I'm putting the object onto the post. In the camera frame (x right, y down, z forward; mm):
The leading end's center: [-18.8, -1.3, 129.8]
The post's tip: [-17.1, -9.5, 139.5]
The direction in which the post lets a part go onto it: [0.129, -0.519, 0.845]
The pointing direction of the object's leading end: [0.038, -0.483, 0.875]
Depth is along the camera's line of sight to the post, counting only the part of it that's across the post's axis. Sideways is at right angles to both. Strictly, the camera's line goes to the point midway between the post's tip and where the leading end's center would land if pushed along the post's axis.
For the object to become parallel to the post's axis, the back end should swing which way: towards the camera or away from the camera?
Away
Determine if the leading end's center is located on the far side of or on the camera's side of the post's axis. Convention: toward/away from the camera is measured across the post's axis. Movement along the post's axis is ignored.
Far side
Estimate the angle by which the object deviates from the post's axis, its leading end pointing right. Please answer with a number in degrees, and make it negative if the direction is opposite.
-3.5
